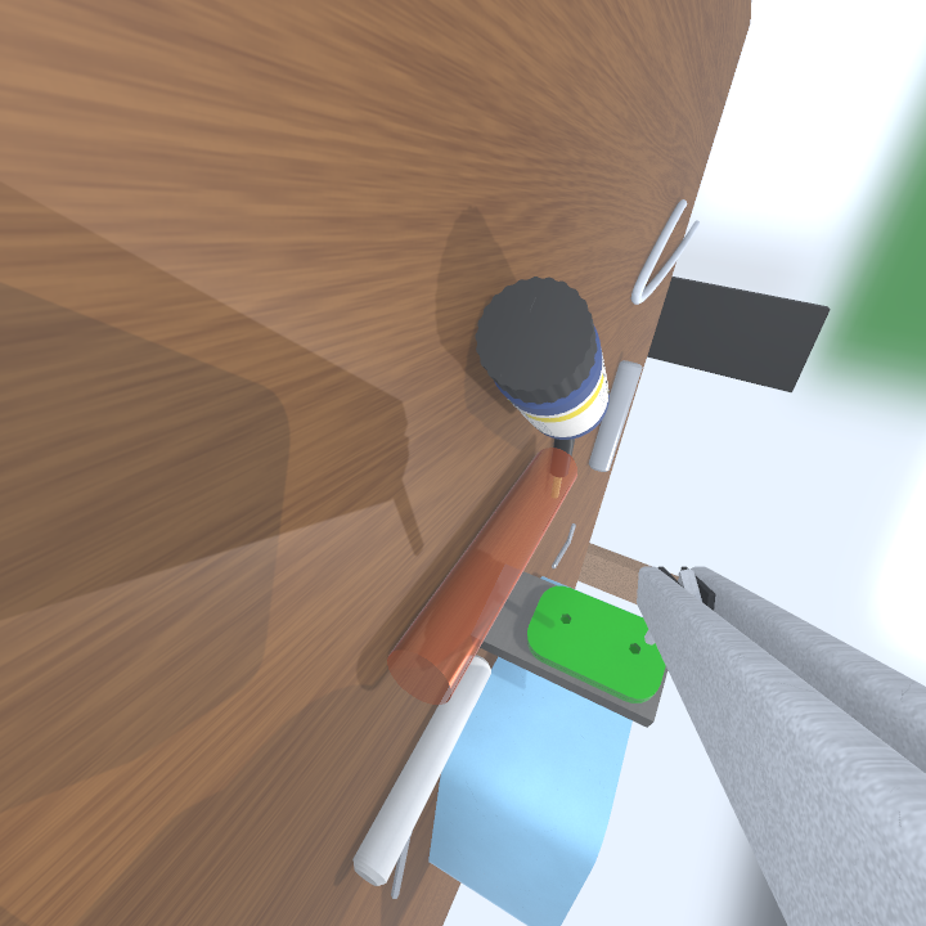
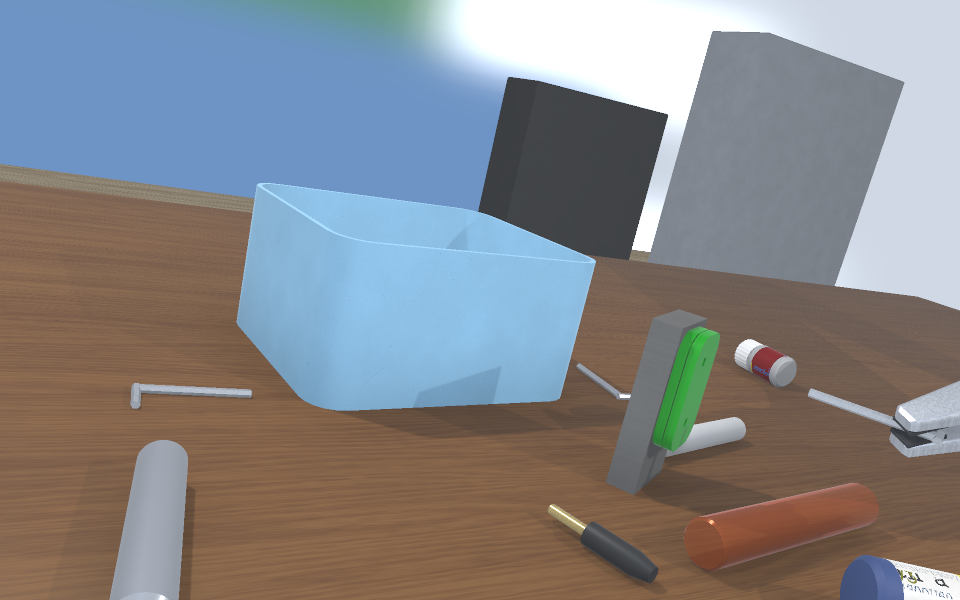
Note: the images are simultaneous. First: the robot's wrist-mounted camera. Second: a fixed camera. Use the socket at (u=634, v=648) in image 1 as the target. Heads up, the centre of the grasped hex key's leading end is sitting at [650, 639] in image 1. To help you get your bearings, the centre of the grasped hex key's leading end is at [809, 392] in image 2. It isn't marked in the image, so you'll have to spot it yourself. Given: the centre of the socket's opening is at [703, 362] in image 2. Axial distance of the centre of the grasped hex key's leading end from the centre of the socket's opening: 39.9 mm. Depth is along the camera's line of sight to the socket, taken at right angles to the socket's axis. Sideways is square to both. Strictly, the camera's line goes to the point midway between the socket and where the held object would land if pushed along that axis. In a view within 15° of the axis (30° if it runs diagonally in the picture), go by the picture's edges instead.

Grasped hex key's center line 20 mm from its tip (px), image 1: [664, 616]
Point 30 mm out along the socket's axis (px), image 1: [650, 621]
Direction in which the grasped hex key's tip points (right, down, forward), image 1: [0.09, 0.58, 0.81]
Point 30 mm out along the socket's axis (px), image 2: [778, 389]
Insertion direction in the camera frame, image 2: [-0.82, -0.31, 0.49]
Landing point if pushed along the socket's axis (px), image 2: [710, 357]
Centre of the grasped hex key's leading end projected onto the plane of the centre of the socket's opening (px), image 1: [628, 673]

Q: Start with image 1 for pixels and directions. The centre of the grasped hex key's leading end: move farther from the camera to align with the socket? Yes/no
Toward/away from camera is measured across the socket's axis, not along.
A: Yes

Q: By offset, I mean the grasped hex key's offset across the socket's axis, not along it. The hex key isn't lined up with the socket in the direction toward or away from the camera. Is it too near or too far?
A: Too near

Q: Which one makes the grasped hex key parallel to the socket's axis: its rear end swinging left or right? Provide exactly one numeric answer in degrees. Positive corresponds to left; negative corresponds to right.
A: 0

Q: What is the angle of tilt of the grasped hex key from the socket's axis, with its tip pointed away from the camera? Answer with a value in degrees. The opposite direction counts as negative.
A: 0
